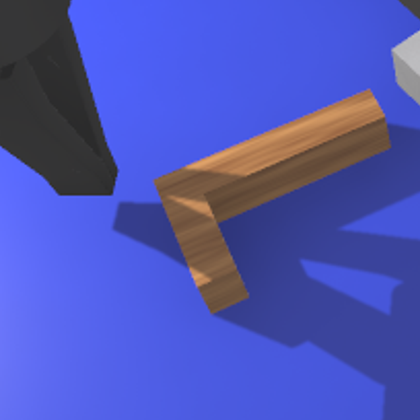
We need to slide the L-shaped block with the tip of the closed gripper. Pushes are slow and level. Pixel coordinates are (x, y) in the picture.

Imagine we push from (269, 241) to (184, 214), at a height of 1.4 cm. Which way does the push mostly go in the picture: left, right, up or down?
left

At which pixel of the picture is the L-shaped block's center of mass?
(257, 188)

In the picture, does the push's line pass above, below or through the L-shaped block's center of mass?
Below it

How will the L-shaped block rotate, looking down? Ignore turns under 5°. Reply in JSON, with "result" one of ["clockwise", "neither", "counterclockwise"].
{"result": "clockwise"}
